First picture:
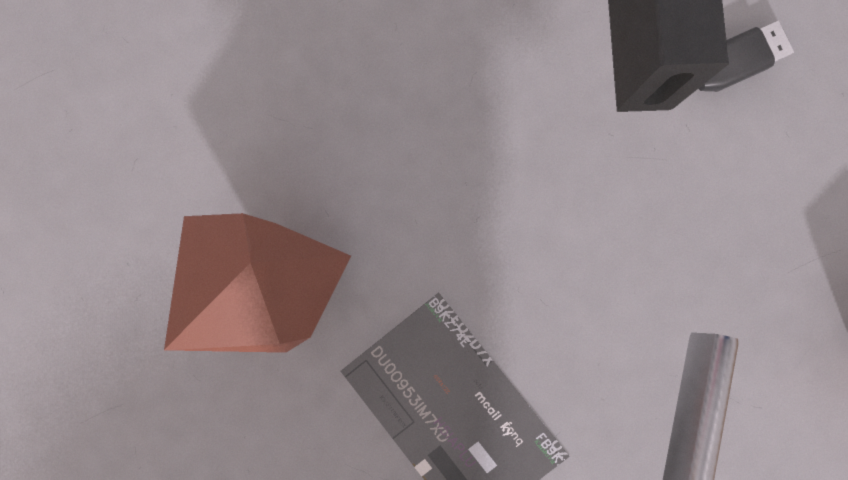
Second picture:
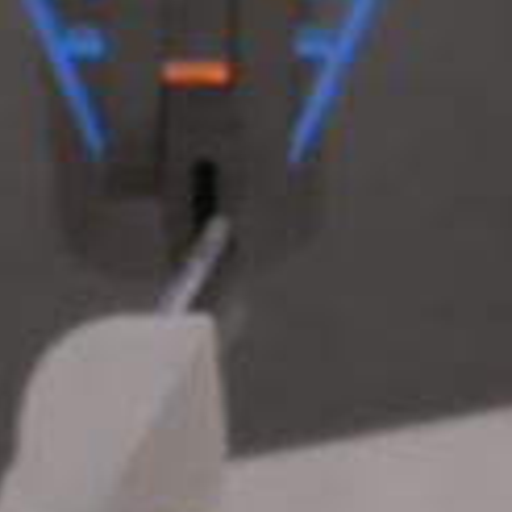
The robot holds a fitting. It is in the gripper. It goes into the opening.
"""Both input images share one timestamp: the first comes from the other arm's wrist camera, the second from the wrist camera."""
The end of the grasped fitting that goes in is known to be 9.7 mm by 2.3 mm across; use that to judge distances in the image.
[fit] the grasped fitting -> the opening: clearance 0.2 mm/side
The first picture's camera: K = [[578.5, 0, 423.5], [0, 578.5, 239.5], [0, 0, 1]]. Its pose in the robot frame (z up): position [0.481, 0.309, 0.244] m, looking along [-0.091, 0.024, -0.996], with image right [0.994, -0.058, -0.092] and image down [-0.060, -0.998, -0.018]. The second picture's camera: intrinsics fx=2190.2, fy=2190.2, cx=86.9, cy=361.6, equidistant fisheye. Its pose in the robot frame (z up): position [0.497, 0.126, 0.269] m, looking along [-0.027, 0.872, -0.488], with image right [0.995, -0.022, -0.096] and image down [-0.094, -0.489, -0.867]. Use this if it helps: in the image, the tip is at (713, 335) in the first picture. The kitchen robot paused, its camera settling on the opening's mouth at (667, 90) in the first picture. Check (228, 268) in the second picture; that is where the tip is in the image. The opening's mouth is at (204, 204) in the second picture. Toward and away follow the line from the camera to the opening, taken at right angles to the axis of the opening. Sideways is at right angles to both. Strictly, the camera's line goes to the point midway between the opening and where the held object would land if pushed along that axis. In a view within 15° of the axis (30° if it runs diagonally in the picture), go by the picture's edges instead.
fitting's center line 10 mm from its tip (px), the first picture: (695, 430)
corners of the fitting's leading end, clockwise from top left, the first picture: (688, 332), (718, 333), (741, 339), (708, 336)
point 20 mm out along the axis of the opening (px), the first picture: (682, 258)
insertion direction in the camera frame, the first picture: [-0.04, -0.99, 0.12]
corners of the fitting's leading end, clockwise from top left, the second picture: (211, 220), (235, 220), (246, 315), (222, 315)
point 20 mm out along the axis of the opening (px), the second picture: (215, 277)
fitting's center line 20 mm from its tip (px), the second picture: (175, 358)
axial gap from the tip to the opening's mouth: 28.5 mm
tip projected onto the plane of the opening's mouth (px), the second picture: (211, 164)
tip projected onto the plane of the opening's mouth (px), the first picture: (688, 75)
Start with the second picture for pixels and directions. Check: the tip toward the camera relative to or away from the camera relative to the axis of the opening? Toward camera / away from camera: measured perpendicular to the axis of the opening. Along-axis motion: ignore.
toward
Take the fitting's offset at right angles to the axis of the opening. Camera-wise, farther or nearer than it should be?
Nearer
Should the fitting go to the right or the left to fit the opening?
It should go to the left.
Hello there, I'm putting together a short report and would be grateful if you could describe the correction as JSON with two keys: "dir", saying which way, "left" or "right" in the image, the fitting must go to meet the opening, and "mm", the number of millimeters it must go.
{"dir": "left", "mm": 1.3}
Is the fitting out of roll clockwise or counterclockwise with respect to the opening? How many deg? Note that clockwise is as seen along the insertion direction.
8 degrees counterclockwise
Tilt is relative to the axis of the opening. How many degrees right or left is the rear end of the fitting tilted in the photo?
15° left.
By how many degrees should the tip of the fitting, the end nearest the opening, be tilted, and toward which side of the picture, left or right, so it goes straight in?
15° to the left
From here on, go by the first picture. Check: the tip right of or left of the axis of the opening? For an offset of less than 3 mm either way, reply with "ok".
ok
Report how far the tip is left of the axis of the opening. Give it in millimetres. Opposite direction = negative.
-2.4
